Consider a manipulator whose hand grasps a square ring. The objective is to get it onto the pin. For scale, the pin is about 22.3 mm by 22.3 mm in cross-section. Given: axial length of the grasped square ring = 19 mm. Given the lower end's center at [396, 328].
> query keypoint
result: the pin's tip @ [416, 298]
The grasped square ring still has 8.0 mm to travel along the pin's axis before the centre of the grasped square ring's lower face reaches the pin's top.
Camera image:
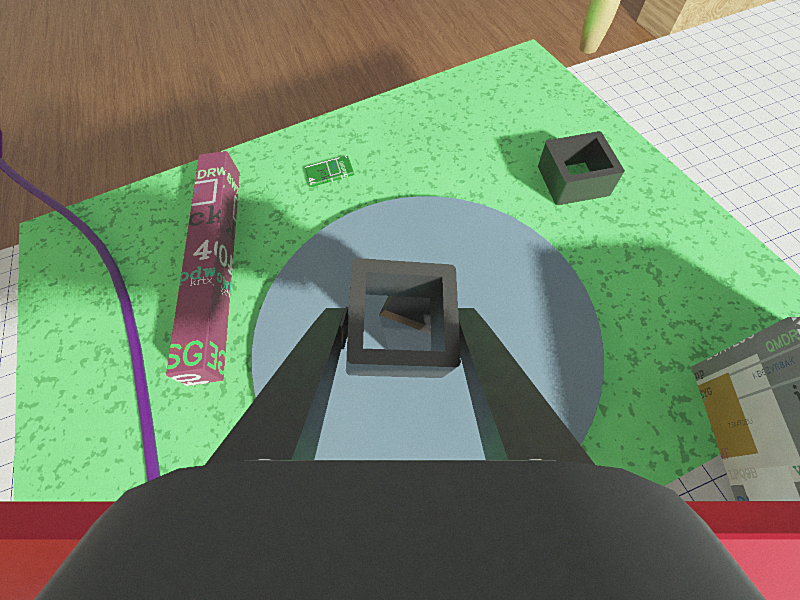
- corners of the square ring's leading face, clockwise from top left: [350, 281], [441, 287], [445, 378], [345, 375]
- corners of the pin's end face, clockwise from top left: [404, 271], [447, 286], [429, 326], [385, 310]
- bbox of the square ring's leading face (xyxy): [345, 281, 445, 378]
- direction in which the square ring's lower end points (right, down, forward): [-0.14, 0.35, 0.92]
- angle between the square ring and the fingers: 45 deg
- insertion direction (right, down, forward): [0.07, 0.46, 0.89]
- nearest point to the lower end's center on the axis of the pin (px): [415, 288]
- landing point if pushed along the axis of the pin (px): [398, 337]

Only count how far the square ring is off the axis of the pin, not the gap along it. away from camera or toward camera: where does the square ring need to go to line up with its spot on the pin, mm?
away from camera, 15.1 mm

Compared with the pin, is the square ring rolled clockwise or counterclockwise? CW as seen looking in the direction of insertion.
counterclockwise

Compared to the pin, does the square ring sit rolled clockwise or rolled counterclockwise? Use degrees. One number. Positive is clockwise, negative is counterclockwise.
-24

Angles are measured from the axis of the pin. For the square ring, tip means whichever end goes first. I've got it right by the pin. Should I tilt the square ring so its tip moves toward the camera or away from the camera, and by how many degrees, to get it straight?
Tip toward the camera, 8°

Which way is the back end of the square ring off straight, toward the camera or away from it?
Toward the camera, by 8°.

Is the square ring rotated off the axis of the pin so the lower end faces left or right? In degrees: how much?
11 deg left

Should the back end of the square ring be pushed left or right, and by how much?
Left, 11°
